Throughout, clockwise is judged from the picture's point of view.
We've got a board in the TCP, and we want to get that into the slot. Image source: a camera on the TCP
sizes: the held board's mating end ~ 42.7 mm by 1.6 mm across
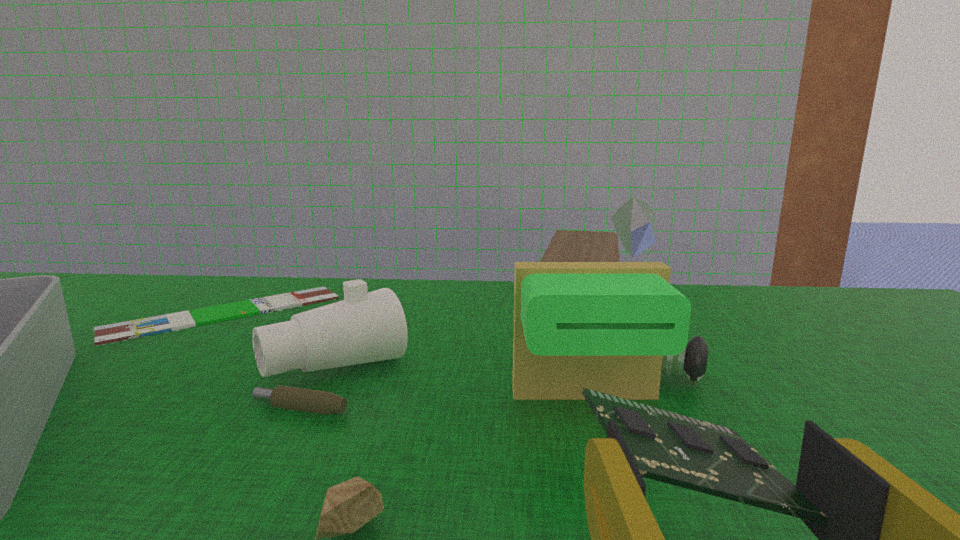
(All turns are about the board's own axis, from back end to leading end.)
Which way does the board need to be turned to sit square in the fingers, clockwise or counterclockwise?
counterclockwise
